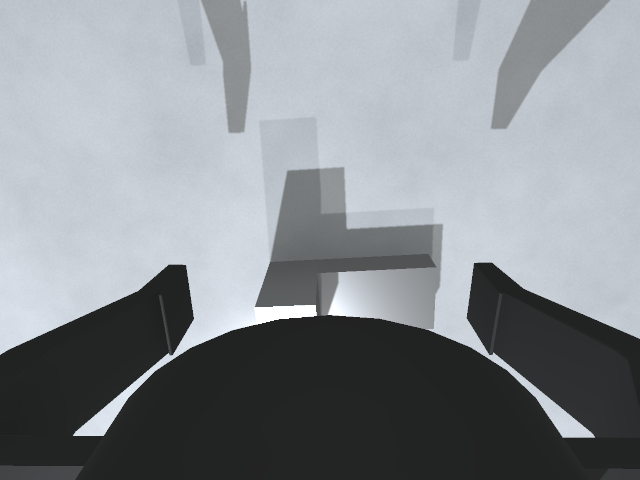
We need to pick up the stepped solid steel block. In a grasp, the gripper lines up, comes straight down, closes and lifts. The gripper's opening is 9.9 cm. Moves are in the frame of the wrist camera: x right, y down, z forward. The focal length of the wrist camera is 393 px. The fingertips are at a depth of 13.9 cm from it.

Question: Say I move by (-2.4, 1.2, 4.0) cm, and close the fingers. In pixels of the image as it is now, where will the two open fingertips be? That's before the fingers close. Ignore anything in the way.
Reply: (165, 307) and (382, 306)

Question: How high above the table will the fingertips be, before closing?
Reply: 2.5 cm

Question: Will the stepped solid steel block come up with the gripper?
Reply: Yes.

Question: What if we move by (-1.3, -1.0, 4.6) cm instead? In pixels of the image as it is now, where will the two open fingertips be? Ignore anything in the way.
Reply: (196, 258) and (405, 257)

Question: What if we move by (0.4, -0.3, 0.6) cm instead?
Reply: (205, 282) and (474, 281)

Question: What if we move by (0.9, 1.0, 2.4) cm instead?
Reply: (230, 308) and (469, 307)

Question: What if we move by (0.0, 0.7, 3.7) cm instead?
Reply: (217, 296) and (437, 295)

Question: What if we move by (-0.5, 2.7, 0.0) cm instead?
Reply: (175, 367) and (455, 367)

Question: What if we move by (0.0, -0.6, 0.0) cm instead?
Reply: (190, 274) and (469, 273)

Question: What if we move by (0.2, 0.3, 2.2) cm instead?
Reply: (213, 292) and (454, 291)

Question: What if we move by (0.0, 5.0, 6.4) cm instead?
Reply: (230, 372) and (421, 372)
